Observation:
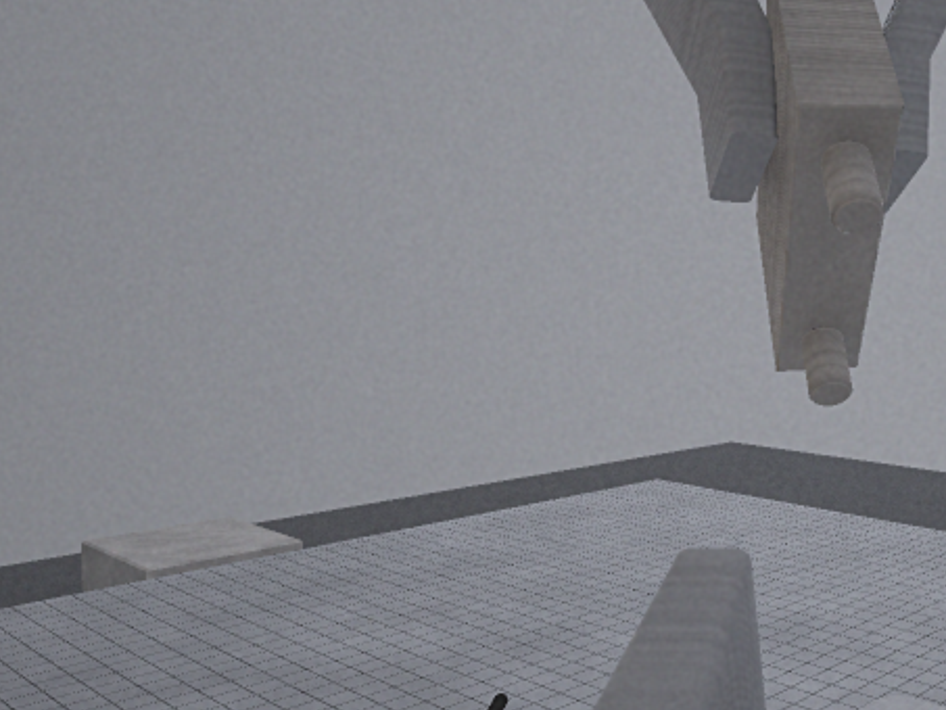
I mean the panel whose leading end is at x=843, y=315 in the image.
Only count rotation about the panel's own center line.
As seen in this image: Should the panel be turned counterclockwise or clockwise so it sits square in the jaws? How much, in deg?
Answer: 8 degrees clockwise

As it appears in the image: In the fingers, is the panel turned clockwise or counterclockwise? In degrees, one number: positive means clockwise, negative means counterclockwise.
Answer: -8
